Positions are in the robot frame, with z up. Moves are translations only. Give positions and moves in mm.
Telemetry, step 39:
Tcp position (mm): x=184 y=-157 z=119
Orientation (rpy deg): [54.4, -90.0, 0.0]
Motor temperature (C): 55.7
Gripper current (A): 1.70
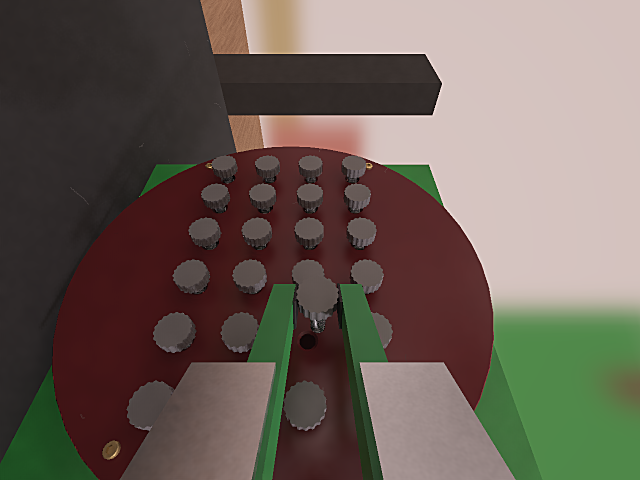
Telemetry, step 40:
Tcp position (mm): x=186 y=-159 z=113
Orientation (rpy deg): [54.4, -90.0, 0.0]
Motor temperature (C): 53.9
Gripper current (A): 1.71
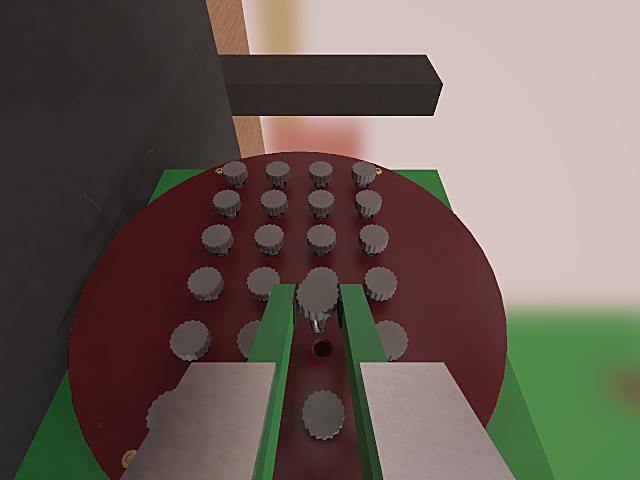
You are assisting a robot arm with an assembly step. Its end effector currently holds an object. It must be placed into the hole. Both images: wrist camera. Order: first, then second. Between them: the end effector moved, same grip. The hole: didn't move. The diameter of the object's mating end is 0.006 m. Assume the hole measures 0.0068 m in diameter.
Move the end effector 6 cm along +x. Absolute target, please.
x=246 y=-159 z=113
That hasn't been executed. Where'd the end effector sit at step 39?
x=184 y=-157 z=119
